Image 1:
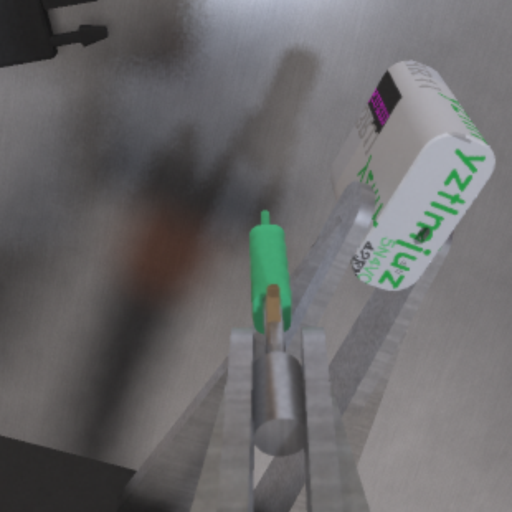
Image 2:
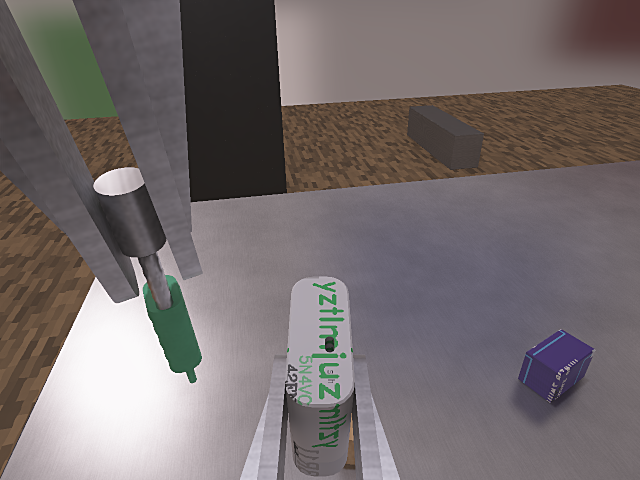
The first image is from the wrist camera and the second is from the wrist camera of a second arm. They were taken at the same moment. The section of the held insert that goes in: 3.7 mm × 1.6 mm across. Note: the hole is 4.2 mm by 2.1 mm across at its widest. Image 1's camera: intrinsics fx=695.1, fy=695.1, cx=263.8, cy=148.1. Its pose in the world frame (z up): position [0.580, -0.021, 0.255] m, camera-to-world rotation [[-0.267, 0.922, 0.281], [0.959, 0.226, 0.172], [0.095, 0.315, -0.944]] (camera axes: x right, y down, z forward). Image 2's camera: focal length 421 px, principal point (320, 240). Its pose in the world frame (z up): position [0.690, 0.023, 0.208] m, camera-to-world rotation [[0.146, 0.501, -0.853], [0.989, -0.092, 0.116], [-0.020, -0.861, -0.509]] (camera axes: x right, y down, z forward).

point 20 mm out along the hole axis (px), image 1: (452, 308)
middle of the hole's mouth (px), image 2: (329, 344)
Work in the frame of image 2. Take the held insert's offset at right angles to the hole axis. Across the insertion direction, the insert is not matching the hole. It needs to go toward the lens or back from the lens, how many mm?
Back from the lens, 1.1 mm.
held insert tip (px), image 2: (191, 376)
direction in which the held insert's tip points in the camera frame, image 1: [-0.04, -0.47, 0.88]
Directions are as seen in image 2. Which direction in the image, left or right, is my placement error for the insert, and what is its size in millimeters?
Left, 29.5 mm
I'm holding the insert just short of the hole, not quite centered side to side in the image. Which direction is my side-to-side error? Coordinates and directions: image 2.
Leftward.
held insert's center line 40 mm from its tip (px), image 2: (136, 223)
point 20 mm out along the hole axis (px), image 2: (331, 281)
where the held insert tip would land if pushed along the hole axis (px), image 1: (265, 218)
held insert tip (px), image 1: (265, 218)
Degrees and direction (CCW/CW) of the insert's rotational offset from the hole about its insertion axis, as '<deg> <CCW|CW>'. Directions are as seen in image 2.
26 CCW
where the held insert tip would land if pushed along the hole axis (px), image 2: (192, 376)
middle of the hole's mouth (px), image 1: (422, 235)
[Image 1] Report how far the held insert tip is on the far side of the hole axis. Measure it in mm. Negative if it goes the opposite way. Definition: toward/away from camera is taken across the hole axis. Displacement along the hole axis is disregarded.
-11.9
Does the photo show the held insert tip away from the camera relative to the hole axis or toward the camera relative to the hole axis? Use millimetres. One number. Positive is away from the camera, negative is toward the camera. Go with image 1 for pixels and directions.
-11.9
